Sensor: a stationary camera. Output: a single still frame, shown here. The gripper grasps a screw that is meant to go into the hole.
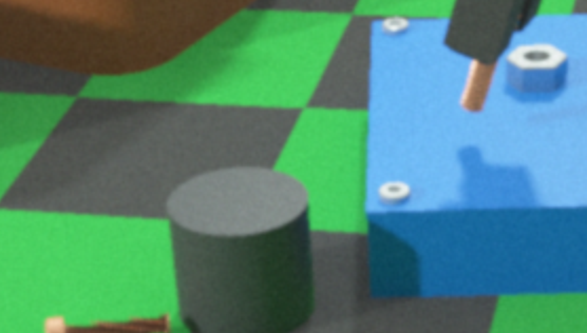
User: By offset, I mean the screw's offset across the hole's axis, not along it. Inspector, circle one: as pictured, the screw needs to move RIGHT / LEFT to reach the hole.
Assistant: Right
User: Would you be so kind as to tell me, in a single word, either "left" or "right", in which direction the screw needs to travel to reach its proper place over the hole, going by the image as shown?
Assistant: right
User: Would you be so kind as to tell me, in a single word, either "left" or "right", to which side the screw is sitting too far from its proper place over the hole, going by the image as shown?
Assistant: left
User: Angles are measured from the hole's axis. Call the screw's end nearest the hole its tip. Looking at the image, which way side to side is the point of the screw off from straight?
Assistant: Left
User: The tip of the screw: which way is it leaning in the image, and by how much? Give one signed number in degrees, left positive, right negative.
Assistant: 15°
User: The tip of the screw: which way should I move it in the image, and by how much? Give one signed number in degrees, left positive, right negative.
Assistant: -15°
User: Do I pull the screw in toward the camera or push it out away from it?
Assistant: Push it out away from the camera, 27 mm.
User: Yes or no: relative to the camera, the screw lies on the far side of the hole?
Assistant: No
